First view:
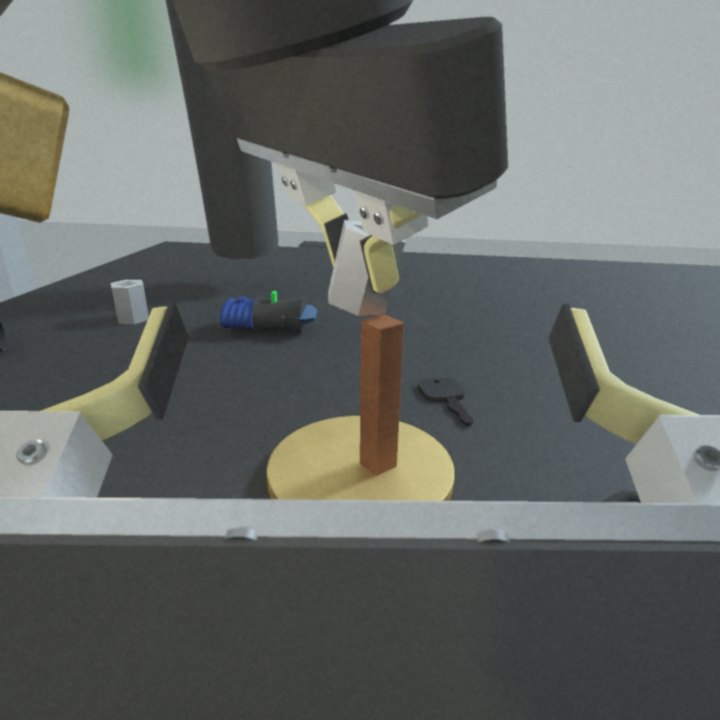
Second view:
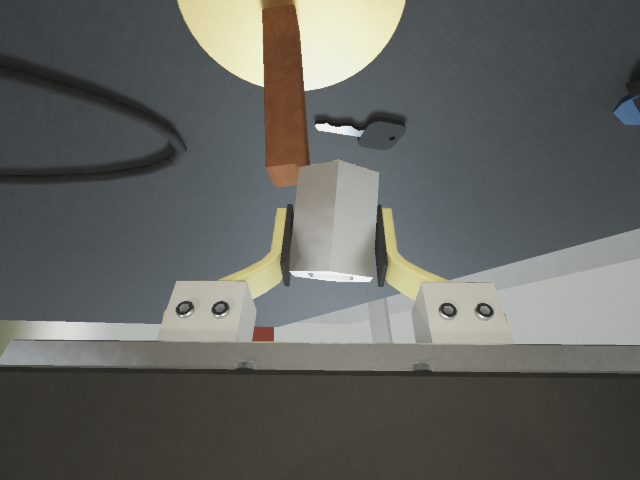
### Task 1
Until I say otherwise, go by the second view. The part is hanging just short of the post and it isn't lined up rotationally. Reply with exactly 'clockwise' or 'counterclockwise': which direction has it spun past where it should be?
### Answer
clockwise
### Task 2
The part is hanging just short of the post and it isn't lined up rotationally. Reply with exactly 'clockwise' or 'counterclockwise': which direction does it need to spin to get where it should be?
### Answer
counterclockwise
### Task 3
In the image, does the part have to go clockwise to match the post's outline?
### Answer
No.
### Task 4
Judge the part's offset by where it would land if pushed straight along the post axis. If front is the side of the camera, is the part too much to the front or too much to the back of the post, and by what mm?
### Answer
Too much to the front, 2.9 mm.
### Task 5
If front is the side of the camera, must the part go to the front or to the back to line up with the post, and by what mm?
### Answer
To the back, 2.9 mm.
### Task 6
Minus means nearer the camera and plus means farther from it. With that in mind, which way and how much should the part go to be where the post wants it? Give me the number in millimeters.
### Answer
+2.9 mm
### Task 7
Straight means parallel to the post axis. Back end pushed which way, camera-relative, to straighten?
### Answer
Toward the camera.
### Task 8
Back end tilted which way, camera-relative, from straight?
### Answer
Away from the camera.
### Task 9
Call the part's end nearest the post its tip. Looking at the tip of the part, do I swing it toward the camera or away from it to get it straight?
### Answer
Away
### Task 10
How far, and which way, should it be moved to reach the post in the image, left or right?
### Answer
15.6 mm left
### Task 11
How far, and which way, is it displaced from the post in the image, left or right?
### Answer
15.6 mm right
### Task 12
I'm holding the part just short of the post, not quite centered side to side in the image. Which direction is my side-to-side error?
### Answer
Rightward.
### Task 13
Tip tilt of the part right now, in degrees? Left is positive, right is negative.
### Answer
-9°
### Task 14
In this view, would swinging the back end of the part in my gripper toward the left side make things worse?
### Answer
Yes
